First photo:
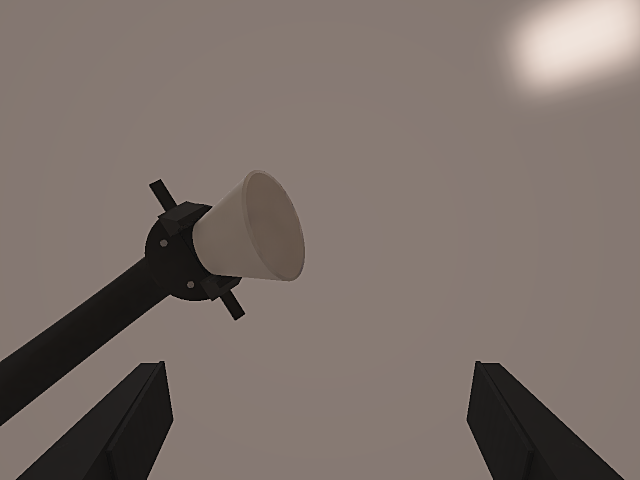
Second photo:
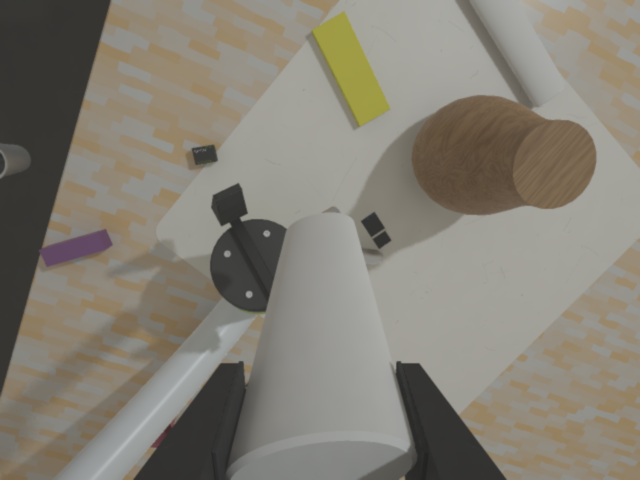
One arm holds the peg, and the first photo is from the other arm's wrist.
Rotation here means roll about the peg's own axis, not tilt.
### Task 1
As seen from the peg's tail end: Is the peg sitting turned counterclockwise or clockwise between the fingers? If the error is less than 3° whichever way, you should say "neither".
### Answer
counterclockwise
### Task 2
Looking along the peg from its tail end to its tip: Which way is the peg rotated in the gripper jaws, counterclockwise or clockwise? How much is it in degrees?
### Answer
counterclockwise, 11°
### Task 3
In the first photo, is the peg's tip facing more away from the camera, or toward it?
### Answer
toward
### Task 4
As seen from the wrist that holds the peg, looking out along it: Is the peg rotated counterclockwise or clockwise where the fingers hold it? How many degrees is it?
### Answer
counterclockwise, 11°
